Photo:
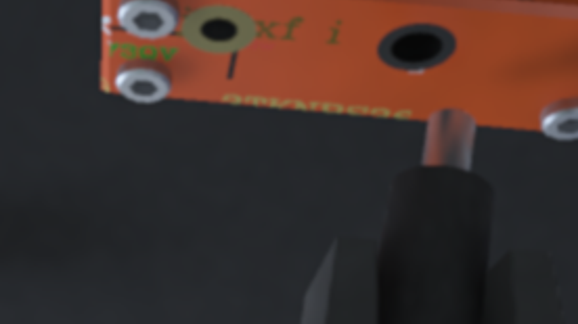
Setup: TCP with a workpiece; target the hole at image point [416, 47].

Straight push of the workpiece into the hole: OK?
Not yet. Swing the workpiece's back end 10 degrees to the right and 3 degrees away from the viewer, pivoting on its tip. Shift the workpiece 4 mm to the left and 9 mm toward the viewer. Then guide it straight in.
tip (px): (452, 116)
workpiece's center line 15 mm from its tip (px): (437, 222)
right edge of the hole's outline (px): (443, 44)
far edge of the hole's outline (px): (417, 62)
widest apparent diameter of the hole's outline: 53 px
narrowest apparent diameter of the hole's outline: 31 px
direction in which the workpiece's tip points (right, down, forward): [0.25, -0.86, 0.45]
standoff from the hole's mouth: 4 mm
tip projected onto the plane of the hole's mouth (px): (450, 88)
